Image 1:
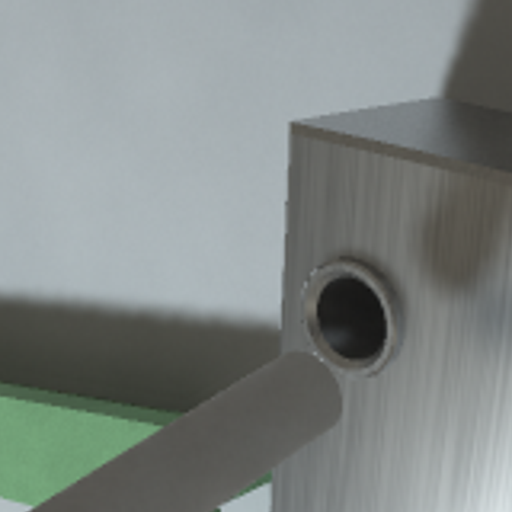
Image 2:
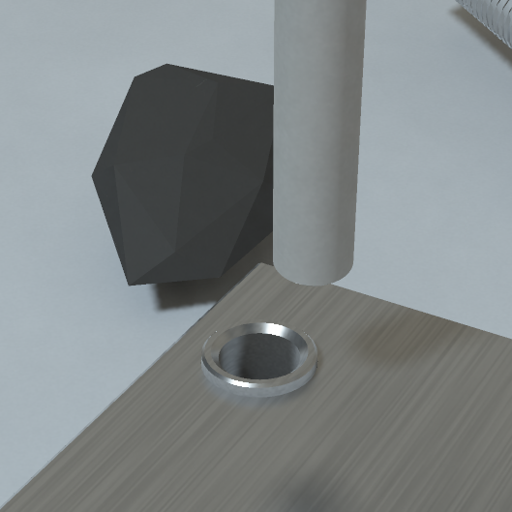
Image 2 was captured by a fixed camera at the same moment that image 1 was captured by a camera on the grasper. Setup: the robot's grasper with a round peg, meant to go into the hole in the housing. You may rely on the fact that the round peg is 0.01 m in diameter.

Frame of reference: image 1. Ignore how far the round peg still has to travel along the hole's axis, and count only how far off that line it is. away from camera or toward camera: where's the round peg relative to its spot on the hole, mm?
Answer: toward camera, 6.2 mm
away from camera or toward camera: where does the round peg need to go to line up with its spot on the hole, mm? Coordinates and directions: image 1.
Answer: away from camera, 6.2 mm
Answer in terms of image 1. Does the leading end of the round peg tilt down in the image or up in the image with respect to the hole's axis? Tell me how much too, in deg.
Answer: up, 7.5°
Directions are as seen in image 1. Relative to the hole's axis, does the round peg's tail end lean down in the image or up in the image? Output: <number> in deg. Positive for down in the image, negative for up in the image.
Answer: 7.5
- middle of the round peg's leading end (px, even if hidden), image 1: (309, 389)
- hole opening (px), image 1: (345, 320)
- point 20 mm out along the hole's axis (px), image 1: (239, 359)
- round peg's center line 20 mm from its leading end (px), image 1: (196, 463)
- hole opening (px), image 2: (259, 350)
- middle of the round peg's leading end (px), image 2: (313, 263)
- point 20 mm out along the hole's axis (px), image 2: (260, 222)
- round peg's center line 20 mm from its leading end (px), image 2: (316, 131)
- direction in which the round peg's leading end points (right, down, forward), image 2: [-0.08, 0.76, 0.64]
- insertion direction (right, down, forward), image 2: [-0.07, 0.84, 0.54]
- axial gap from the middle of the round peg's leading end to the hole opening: 1.76 cm
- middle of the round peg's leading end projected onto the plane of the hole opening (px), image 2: (310, 376)
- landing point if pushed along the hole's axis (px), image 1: (399, 353)
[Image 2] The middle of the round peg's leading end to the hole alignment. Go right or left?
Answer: left
